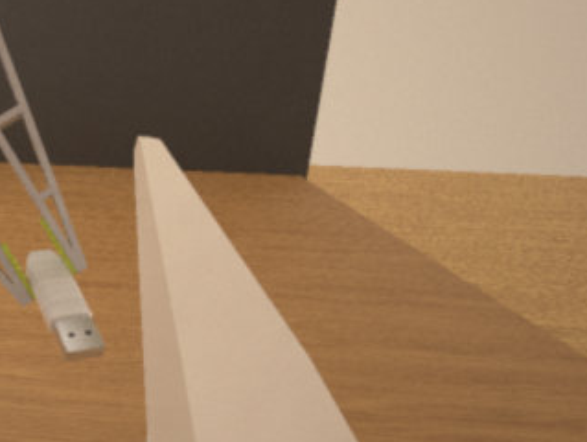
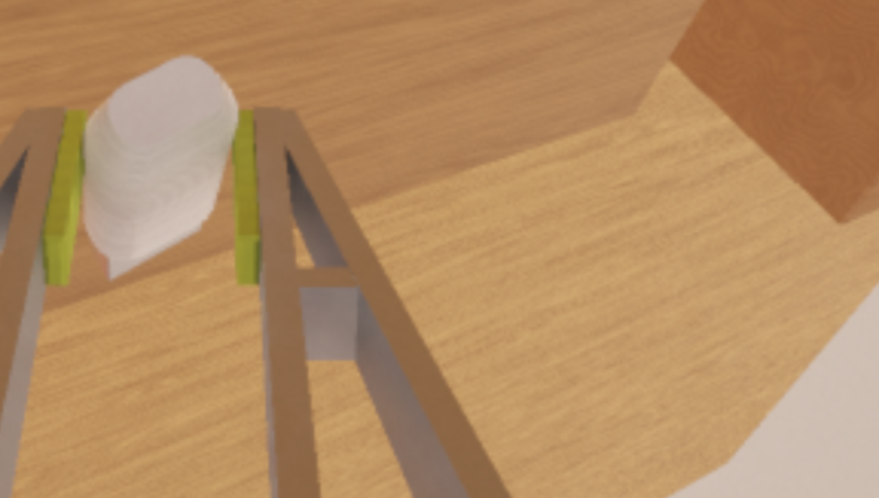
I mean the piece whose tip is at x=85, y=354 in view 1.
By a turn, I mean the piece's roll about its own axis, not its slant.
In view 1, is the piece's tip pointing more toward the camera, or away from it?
Toward
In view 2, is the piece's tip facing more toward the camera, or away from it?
Away
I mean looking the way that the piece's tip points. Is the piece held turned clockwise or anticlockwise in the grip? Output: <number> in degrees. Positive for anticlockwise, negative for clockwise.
31
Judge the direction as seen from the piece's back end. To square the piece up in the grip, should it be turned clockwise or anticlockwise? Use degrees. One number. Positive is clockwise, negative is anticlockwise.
31
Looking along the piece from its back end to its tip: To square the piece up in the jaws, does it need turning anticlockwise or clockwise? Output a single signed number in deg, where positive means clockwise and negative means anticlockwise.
31
